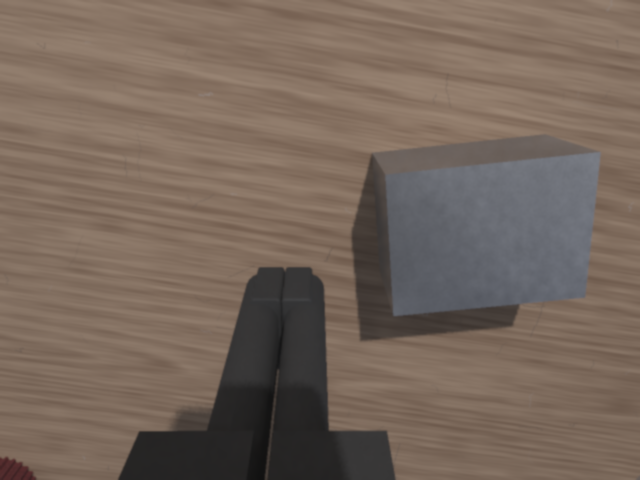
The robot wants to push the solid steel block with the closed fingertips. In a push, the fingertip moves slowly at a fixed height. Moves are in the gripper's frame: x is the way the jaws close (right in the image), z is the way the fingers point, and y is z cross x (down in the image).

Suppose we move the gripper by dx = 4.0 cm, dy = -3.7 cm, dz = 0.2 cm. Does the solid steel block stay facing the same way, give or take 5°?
No

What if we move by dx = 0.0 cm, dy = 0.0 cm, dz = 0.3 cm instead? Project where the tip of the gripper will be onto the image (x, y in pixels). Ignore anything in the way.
(286, 295)

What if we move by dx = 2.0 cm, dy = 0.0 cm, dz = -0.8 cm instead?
(346, 313)
